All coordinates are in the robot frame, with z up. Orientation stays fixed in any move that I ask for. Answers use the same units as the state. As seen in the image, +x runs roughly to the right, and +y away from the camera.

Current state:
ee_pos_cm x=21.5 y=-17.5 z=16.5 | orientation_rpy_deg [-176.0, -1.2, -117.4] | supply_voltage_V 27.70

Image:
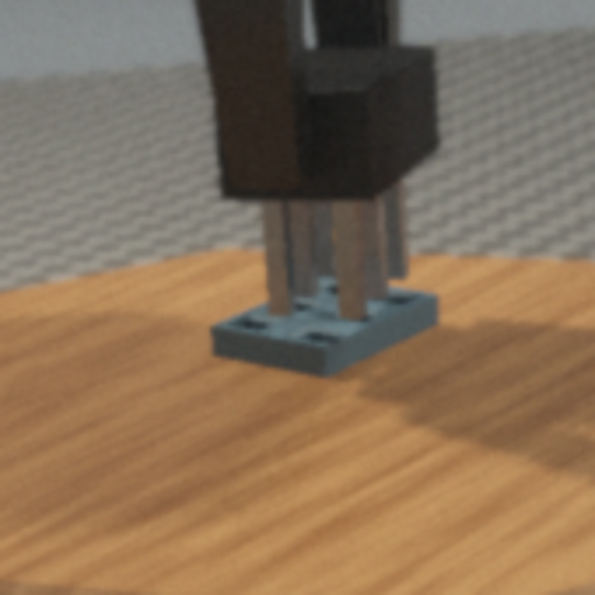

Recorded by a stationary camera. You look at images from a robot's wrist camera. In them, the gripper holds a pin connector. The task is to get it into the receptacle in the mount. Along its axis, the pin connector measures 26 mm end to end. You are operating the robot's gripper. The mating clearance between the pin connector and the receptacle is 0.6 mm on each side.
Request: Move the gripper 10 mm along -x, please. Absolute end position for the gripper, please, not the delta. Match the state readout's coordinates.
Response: x=20.5 y=-17.5 z=16.5
